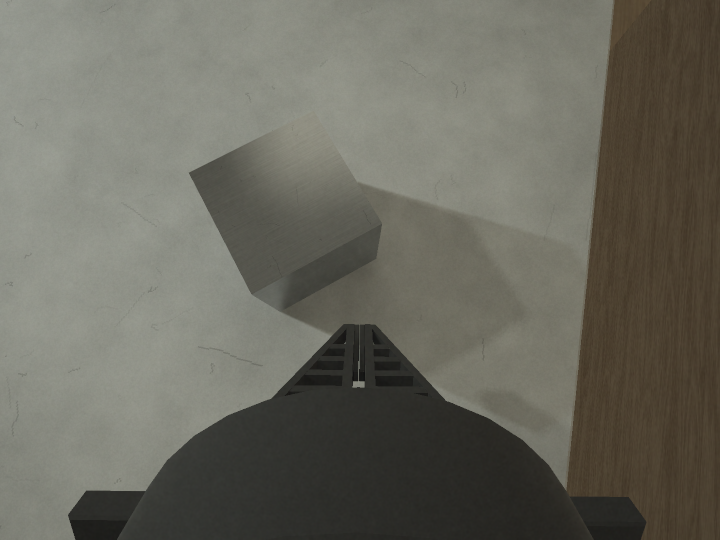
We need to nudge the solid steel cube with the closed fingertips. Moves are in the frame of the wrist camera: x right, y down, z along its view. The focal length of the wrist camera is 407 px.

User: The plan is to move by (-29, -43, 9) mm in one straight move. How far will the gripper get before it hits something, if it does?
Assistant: About 26 mm

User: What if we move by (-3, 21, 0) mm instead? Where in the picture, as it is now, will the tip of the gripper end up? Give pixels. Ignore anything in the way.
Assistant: (350, 383)

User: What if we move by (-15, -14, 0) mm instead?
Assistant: (319, 293)

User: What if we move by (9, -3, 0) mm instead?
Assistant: (383, 320)
